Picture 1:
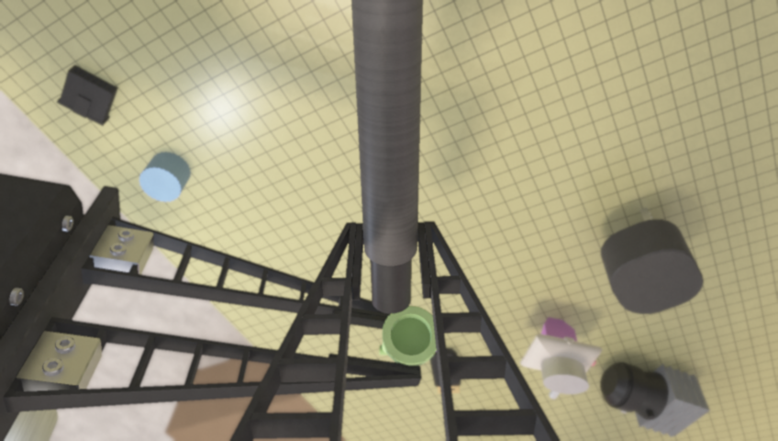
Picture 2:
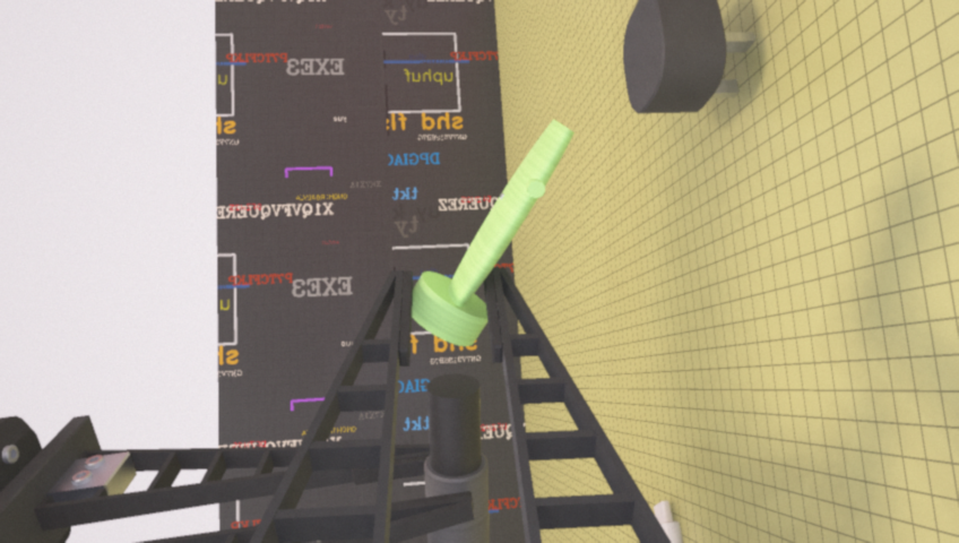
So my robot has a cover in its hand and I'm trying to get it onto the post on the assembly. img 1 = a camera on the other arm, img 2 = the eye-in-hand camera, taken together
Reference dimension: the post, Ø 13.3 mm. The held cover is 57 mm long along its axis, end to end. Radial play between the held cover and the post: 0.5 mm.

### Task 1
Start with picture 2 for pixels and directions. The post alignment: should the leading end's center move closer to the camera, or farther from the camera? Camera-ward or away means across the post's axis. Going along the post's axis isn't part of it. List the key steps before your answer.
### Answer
Picture 2: leading end at (439, 322), post at (453, 385)
Picture 1: leading end at (411, 334), post at (391, 299)
Let g be the gap along the axis, d the offset away from picture 2's camera, and s the offset to the right in picture 2
s ≈ -2.9 mm
In picture 2 it looks 15.8 mm out along the axis: 0.89 g + 0.46 d = 15.8
In picture 1 it looks 6.6 mm across the axis (right is positive): 1.0 d + 0.01 s = 6.6
Solving: g = 14.3 mm, d = 6.6 mm
So: closer

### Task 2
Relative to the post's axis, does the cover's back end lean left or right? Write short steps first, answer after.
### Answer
Leading end at (439, 322)
50 mm back along its center line: (547, 151)
If it were straight, that would be at (431, 120)
The difference has a component of 115.2 px right
At about 4.29 px/mm, that's 115.2 / 4.29 = 26.9 mm
Its back end leans asin(26.9 / 50) = 33° that way, so its leading end points left
So: right

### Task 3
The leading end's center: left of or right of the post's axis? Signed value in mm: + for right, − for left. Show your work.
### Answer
Leading end at (439, 322), post at (453, 385)
Gap along the axis ≈ 14.4 mm
Pushed straight on, it lands at (441, 374)
Its miss has a component of 11.6 px left
Scale that way ≈ 3.94 px/mm
Offset = 11.6 / 3.94 = 2.9 mm
So: -2.9
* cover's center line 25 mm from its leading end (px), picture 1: (409, 344)
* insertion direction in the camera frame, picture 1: [-0.01, -0.79, -0.62]
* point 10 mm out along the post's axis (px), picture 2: (452, 348)
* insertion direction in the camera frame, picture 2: [0.02, 0.95, 0.31]
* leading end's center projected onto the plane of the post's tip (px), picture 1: (411, 305)
